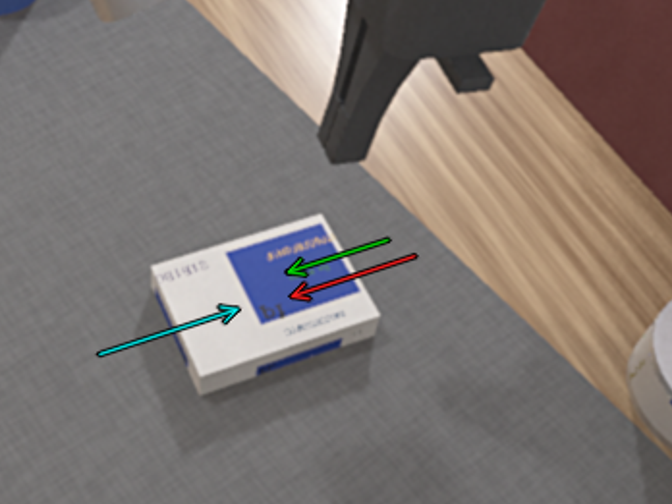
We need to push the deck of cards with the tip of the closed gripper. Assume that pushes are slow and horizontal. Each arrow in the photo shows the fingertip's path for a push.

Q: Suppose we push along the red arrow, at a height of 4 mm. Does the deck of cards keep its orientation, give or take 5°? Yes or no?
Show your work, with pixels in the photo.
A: The push goes from (414, 256) to (292, 296).
In the photo, it goes mostly left.
The center of mass is at (262, 301). Projected to the push's height, it's at (262, 306).
The push's line passes through the center of mass.
Pushing left, through the center of mass, slides it with almost no turn.
Answer: Yes
